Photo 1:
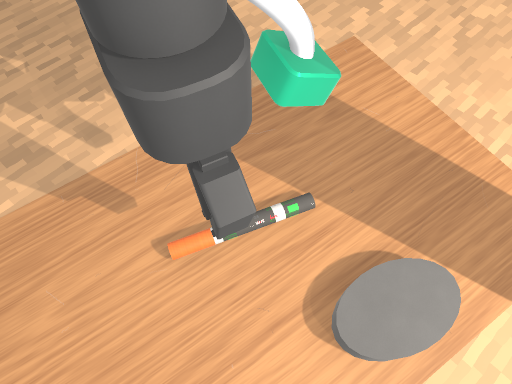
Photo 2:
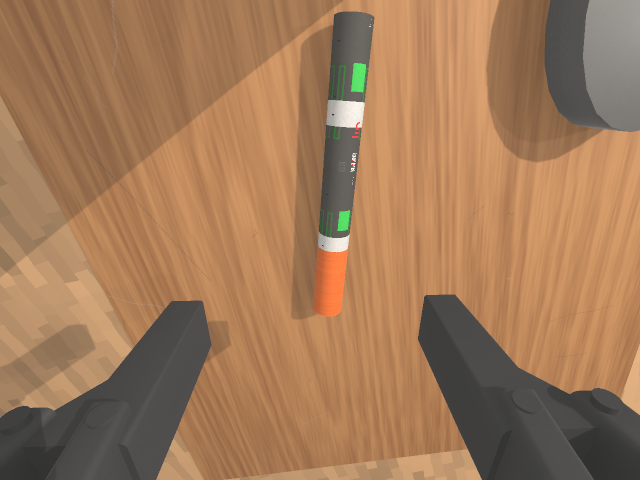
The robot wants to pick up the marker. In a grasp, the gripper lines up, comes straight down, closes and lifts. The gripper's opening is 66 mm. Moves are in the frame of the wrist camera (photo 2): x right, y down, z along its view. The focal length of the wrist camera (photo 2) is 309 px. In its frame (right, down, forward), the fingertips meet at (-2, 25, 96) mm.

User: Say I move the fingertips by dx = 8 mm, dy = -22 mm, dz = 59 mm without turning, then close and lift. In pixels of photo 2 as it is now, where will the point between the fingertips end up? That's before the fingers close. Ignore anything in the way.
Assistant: (332, 246)

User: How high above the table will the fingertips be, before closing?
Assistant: 16 mm

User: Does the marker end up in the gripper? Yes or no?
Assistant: No
